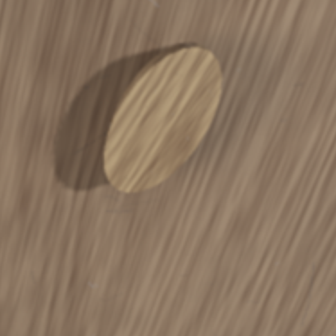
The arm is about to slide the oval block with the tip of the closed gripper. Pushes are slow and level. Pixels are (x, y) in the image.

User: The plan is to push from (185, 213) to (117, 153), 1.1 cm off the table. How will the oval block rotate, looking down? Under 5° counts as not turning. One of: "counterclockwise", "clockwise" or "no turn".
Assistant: clockwise
